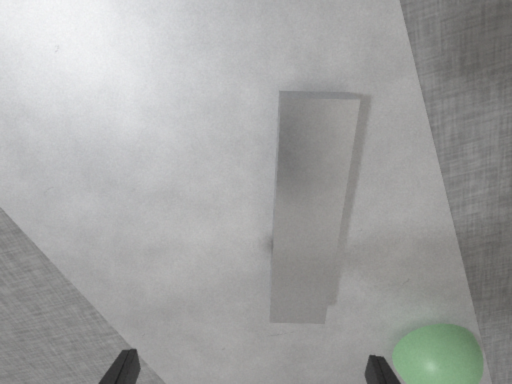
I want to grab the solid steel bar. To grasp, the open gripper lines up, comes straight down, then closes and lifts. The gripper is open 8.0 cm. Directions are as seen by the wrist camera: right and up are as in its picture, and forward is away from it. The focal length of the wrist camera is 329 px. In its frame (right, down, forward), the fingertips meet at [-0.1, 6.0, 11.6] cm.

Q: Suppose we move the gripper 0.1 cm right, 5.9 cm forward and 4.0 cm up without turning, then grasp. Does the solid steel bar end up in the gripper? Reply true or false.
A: false

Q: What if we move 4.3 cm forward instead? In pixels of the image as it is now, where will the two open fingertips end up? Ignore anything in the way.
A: [171, 313] and [336, 317]

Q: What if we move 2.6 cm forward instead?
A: [161, 327] and [345, 332]

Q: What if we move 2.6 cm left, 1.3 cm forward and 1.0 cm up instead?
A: [84, 317] and [289, 322]

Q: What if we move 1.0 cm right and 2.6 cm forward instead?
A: [185, 327] and [370, 332]
